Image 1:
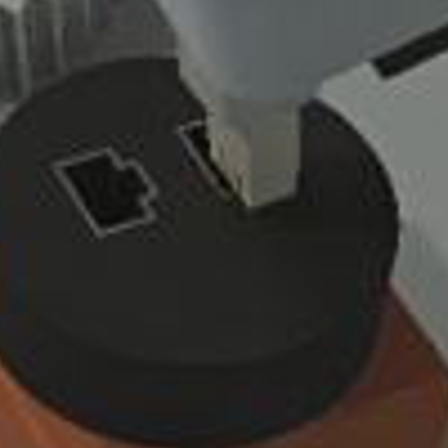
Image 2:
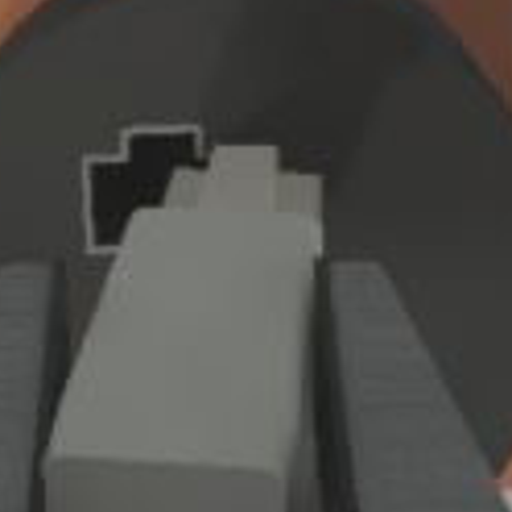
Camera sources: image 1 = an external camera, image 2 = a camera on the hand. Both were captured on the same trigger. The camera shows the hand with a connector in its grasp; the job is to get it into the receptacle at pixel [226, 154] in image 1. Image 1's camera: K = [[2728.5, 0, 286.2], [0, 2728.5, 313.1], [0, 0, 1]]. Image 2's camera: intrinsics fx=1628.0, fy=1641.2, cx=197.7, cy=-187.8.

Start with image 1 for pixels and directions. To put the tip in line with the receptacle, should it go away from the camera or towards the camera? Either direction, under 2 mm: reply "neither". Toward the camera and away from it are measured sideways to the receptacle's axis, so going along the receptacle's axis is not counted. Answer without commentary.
Away
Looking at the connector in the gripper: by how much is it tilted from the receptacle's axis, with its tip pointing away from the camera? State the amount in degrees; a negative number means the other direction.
-4
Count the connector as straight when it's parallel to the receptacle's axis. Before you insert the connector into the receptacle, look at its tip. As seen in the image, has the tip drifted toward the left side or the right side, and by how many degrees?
The right side, 9 degrees
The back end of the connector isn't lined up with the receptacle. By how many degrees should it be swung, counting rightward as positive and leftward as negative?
+9°
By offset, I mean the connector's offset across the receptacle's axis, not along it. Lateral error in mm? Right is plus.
3.8 mm
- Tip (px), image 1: [253, 175]
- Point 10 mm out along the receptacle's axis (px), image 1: [235, 100]
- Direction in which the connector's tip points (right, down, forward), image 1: [0.02, 0.71, 0.70]
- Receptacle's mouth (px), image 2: [164, 201]
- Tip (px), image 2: [247, 209]
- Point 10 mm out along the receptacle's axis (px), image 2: [162, 246]
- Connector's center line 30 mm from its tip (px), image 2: [200, 415]
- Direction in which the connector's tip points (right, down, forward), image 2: [0.13, -0.19, 0.97]
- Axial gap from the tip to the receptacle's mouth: 0.26 cm
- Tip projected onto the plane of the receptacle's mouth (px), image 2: [246, 198]
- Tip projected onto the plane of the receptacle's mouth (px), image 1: [250, 189]
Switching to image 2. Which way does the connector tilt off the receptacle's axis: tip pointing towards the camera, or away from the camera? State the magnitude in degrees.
Towards, 5 deg
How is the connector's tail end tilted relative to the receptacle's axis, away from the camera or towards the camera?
Away
